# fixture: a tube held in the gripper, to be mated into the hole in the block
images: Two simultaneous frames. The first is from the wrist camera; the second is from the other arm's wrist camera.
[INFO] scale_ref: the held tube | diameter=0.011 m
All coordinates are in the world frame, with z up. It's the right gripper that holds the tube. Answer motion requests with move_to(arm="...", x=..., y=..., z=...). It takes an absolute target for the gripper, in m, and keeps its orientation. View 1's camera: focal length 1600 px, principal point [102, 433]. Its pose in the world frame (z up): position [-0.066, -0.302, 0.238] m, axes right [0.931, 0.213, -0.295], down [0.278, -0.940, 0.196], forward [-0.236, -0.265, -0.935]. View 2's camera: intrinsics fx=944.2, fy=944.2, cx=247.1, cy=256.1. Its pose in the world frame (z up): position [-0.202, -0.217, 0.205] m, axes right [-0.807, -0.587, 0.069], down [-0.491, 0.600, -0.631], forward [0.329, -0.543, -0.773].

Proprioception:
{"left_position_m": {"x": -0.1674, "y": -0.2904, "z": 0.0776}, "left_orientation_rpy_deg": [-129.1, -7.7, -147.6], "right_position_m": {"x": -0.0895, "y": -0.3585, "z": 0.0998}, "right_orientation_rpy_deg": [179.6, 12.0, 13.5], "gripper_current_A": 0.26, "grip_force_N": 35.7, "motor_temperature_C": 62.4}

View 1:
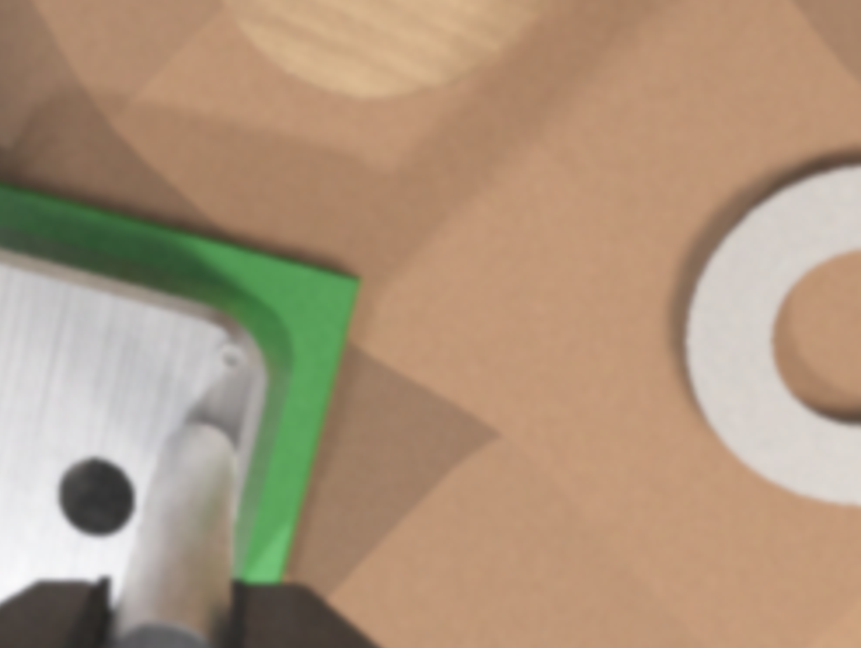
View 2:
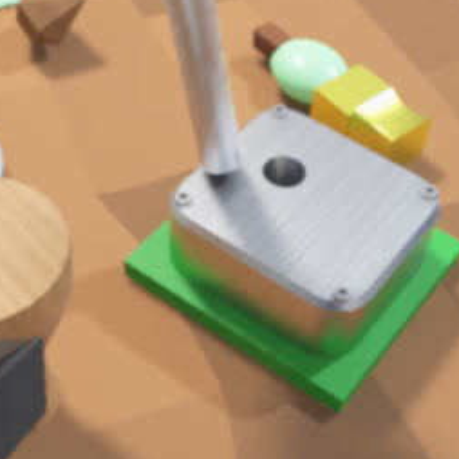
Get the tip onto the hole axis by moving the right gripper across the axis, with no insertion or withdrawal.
move_to(arm="right", x=-0.1029, y=-0.3686, z=0.0998)
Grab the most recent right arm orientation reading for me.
[179.6, 12.0, 13.5]
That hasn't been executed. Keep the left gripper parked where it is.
move_to(arm="left", x=-0.1674, y=-0.2904, z=0.0776)
